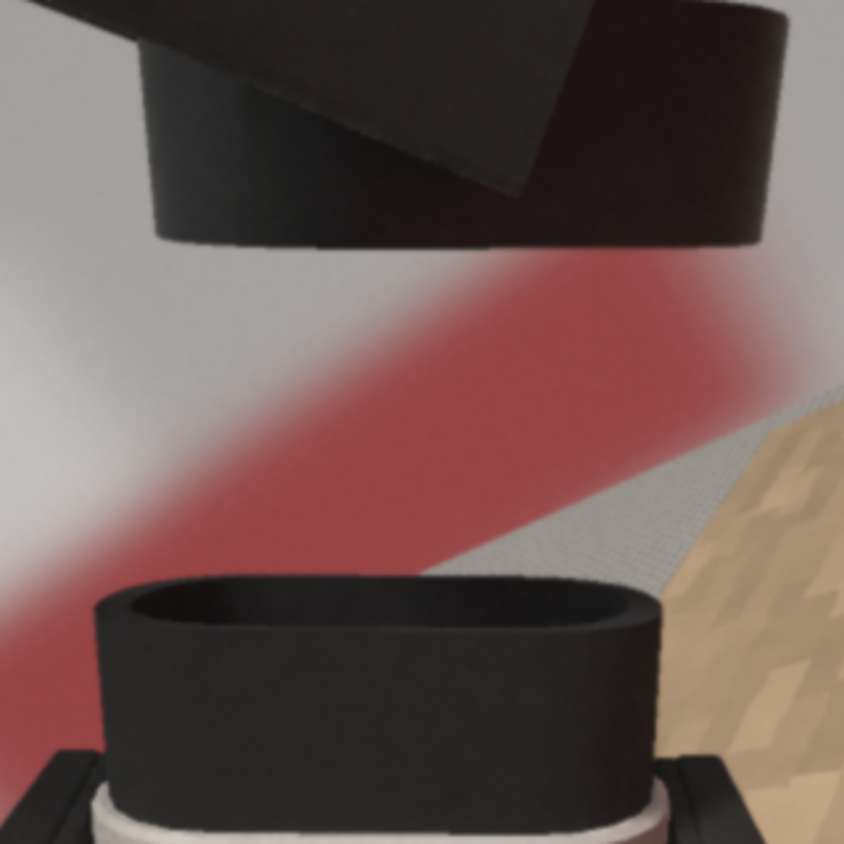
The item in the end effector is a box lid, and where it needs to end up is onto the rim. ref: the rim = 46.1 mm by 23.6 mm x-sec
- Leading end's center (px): (469, 239)
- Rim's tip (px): (382, 599)
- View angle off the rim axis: 79 degrees
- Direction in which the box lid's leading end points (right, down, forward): [-0.02, 0.91, 0.42]
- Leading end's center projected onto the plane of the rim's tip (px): (466, 577)
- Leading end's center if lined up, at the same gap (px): (377, 219)
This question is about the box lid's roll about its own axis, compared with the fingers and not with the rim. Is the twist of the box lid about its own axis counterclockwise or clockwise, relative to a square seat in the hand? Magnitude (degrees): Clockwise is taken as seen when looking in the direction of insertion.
Counterclockwise, 24 degrees
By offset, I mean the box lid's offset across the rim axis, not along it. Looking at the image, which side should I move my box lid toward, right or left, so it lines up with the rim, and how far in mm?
Left, 7 mm
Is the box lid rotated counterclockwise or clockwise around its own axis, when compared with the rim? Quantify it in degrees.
Counterclockwise, 24 degrees
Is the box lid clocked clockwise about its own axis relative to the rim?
No
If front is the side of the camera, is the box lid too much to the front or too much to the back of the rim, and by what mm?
Too much to the back, 10 mm.
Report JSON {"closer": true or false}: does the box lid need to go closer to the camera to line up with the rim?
{"closer": true}
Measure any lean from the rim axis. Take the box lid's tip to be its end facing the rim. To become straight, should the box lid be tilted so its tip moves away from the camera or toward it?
It should be tilted so its tip moves toward the camera.
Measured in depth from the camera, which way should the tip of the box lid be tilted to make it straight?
Toward the camera
